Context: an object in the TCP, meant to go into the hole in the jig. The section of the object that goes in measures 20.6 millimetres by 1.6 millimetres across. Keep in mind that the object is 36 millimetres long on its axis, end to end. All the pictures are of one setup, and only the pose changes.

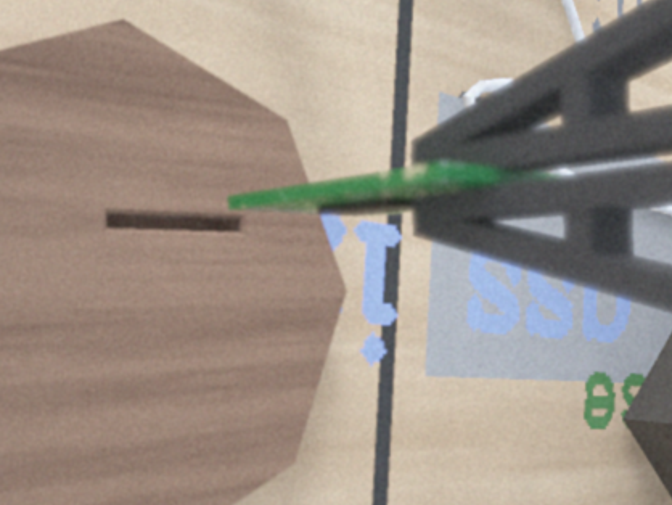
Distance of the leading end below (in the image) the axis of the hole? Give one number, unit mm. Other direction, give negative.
0.0
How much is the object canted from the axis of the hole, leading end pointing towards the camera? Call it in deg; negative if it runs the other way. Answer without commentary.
0
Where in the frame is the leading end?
x=300, y=206
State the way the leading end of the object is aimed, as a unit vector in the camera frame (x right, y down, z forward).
[-0.70, 0.02, 0.71]

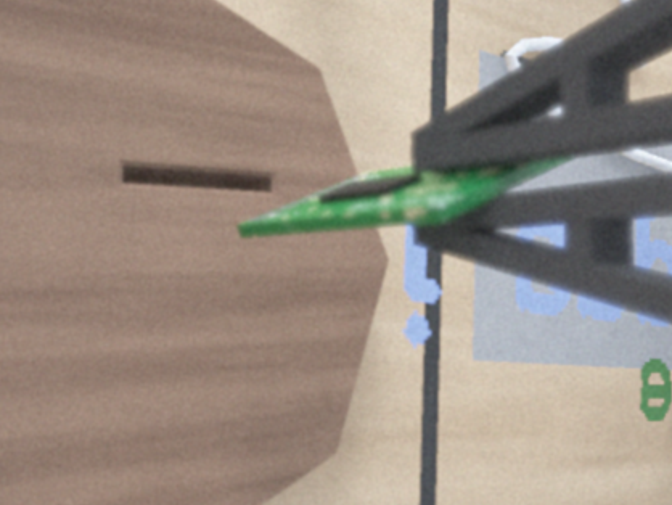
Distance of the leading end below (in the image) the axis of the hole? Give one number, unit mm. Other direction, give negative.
+5.6
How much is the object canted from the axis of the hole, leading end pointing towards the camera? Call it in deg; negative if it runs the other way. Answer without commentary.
-2
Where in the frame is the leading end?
x=306, y=203
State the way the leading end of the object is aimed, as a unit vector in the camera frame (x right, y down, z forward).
[-0.67, 0.01, 0.74]

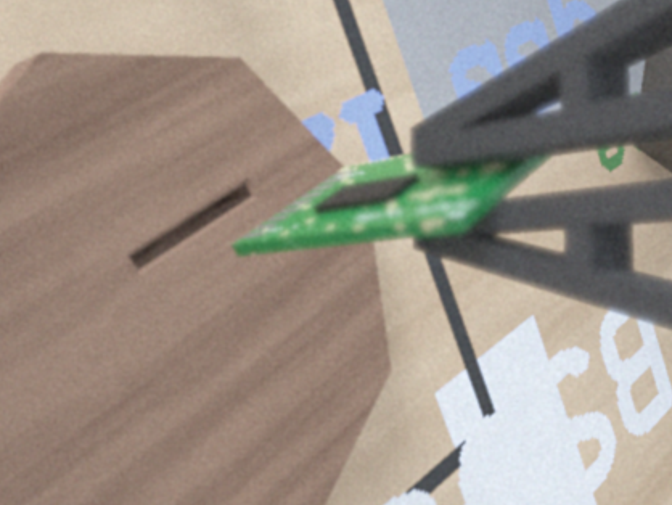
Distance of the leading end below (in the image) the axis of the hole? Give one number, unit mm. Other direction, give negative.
0.0
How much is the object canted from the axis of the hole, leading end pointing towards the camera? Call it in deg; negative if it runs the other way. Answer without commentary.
0
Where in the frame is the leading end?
x=293, y=209
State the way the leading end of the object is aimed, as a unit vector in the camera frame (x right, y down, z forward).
[-0.73, 0.04, 0.68]

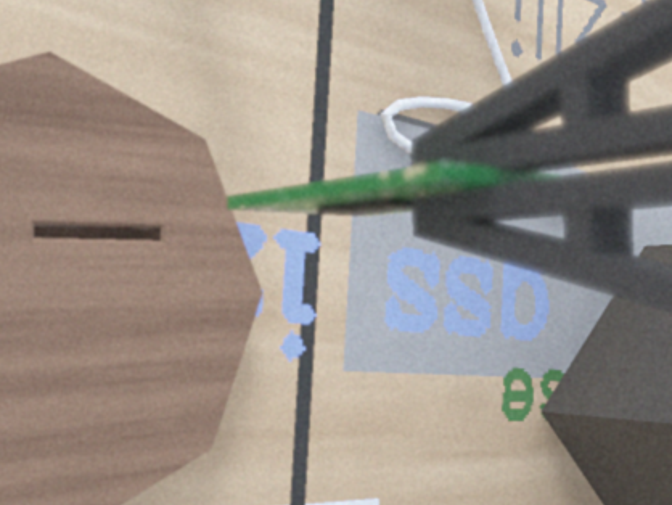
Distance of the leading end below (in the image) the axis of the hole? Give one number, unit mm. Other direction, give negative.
0.0
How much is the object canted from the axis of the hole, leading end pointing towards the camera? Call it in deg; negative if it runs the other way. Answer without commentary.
0
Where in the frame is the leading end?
x=300, y=206
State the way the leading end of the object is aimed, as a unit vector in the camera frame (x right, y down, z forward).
[-0.70, 0.02, 0.71]

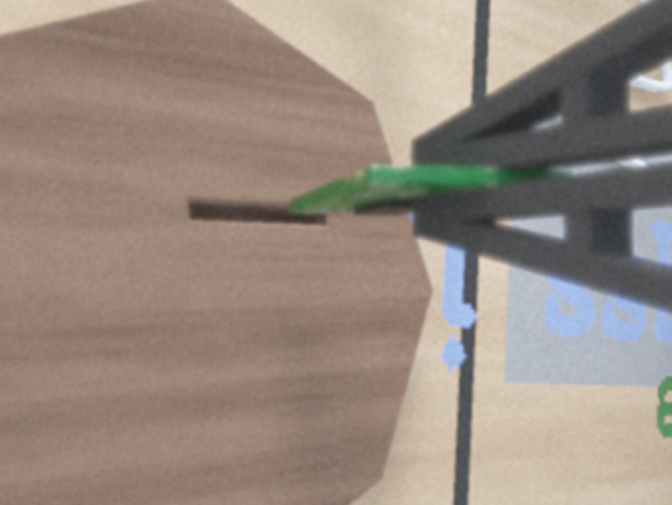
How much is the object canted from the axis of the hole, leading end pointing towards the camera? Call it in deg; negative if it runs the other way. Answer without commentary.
-25
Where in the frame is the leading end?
x=370, y=207
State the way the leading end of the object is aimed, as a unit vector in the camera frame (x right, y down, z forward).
[-0.36, 0.01, 0.93]

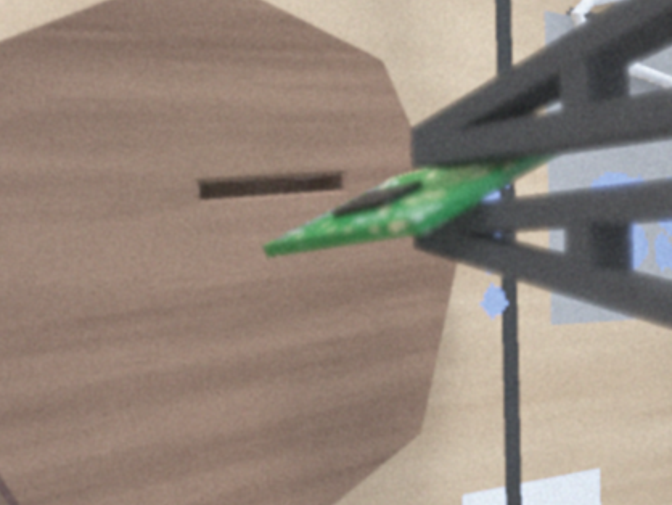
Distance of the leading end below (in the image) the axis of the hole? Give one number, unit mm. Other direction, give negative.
+4.8
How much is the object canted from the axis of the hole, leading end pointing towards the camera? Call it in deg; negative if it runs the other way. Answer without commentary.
-5
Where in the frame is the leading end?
x=332, y=216
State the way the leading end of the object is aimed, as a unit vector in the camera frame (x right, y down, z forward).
[-0.55, 0.04, 0.83]

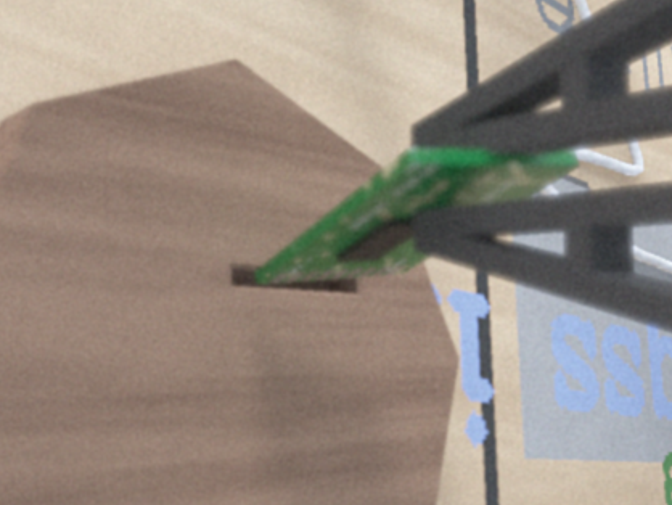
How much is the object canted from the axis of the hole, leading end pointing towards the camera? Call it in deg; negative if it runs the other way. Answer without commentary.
-14
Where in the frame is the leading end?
x=332, y=273
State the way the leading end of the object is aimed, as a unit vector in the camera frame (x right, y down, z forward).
[-0.55, 0.30, 0.78]

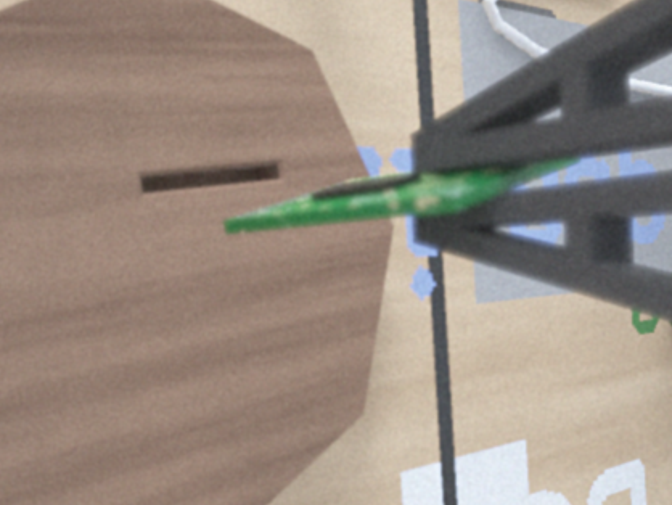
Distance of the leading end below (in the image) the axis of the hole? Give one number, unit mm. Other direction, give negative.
+4.9
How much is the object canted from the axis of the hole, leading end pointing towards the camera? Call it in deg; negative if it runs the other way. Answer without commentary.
+2
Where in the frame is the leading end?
x=291, y=205
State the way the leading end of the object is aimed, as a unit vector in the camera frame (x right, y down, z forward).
[-0.74, 0.03, 0.67]
